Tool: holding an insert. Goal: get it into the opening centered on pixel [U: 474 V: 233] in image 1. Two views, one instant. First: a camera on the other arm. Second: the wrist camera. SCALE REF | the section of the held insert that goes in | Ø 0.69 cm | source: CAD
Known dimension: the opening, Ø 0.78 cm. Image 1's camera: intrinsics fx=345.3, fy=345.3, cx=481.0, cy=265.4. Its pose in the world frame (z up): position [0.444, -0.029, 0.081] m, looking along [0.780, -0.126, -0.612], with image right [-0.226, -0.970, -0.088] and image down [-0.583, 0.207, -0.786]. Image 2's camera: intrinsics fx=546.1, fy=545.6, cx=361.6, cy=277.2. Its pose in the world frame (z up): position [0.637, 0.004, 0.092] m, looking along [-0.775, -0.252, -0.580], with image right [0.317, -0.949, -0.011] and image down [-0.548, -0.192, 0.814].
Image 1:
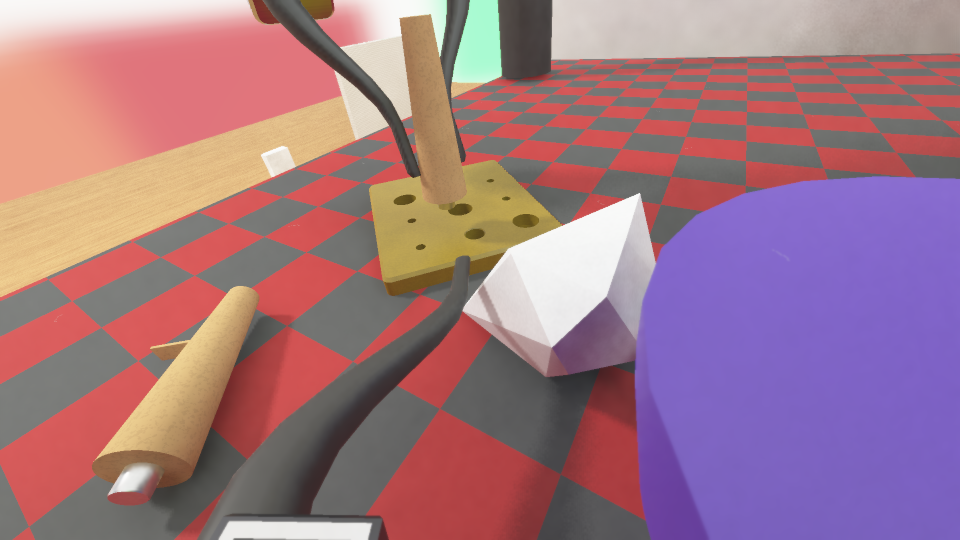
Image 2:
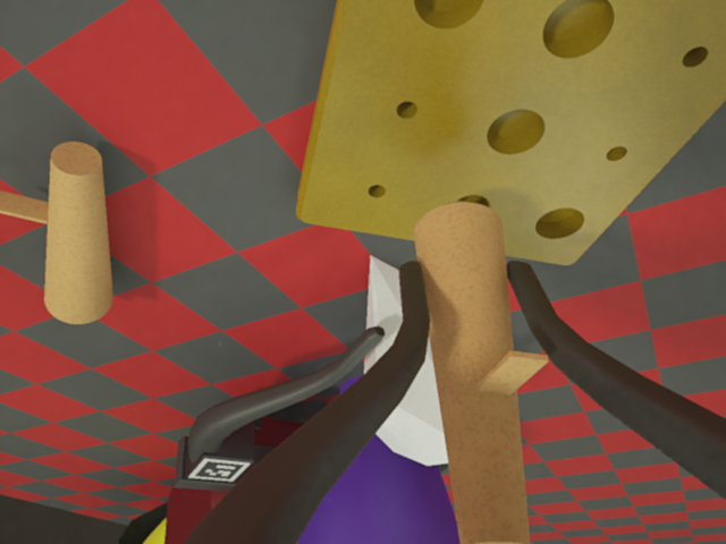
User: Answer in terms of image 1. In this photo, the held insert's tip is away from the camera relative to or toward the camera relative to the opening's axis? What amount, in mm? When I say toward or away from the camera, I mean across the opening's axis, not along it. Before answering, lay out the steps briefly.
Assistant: Image 1: tip at (446, 206), opening at (474, 233)
Image 2: tip at (455, 212), opening at (471, 208)
Let g be the gap along the axis, d the offset away from image 1's camera, and s the offset to the right in image 1
s ≈ -9.4 mm
In image 1 it looks 11.9 mm out along the axis: 0.85 g + 0.53 d + 0.02 s = 11.9
In image 2 it looks 0.3 mm out along the axis: 0.74 g - 0.52 d + 0.42 s = 0.3
Solving: g = 10.2 mm, d = 6.4 mm
Answer: away, 6.4 mm
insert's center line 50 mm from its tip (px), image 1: (422, 59)
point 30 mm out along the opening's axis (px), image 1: (466, 159)
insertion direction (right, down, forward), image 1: [0.09, 0.79, 0.61]
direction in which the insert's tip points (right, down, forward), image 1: [0.09, 0.79, 0.61]
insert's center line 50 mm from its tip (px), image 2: (485, 467)
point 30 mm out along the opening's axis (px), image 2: (487, 323)
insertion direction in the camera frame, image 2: [0.01, -0.81, 0.58]
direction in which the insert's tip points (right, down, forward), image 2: [0.01, -0.81, 0.58]
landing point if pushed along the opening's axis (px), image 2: (451, 176)
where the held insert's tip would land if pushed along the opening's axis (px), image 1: (450, 228)
